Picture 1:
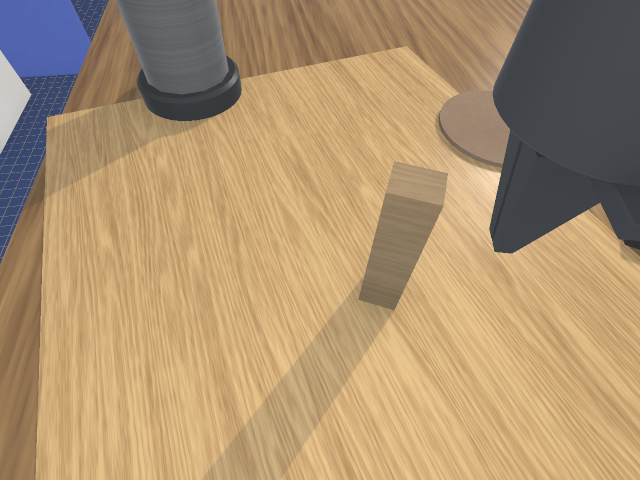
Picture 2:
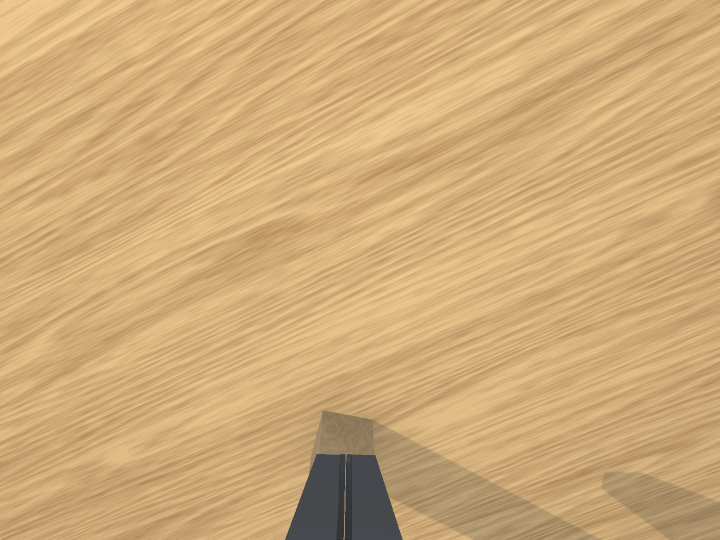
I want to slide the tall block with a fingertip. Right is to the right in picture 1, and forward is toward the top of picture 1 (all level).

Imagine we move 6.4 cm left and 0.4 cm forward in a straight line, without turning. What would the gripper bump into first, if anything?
The tall block
